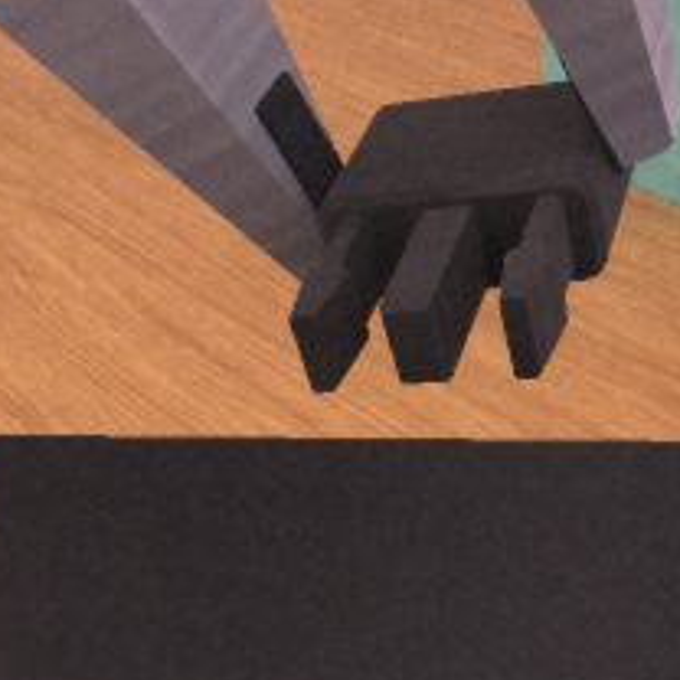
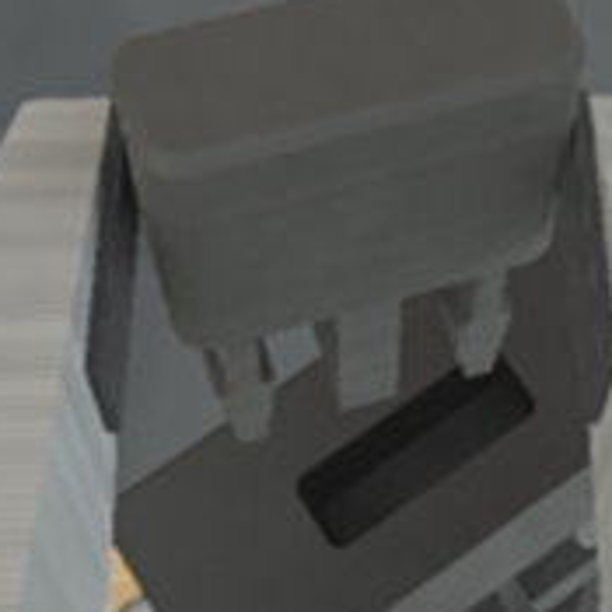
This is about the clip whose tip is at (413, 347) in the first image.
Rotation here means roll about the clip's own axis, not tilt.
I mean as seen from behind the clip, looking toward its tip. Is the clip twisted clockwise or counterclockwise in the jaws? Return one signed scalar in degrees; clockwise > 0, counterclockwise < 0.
-17.0
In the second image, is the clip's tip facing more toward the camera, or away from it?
Away
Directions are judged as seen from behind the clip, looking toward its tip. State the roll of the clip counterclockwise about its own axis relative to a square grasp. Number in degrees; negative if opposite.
17.0
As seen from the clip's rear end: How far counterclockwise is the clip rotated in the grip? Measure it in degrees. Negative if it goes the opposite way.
17.0
